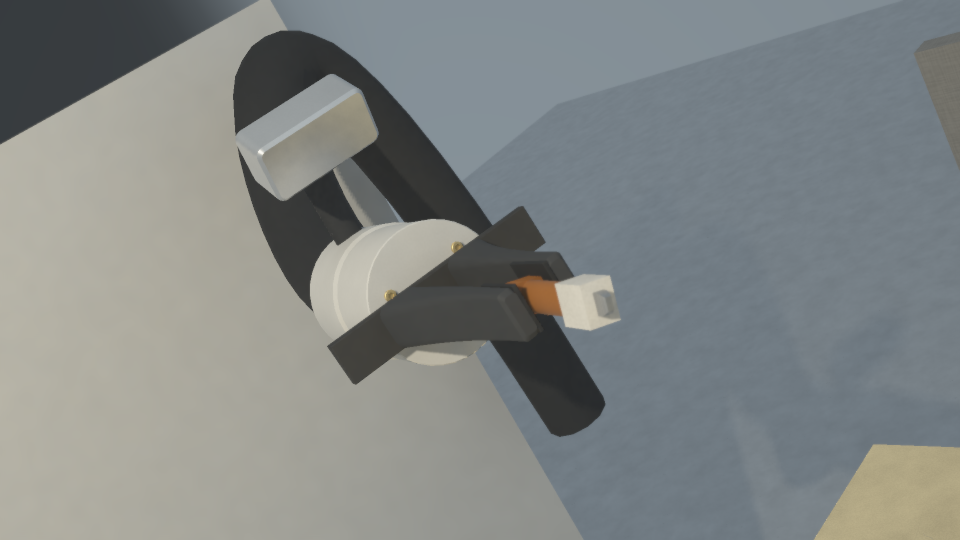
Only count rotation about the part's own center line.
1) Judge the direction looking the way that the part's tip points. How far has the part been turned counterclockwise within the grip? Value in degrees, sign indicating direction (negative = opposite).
18
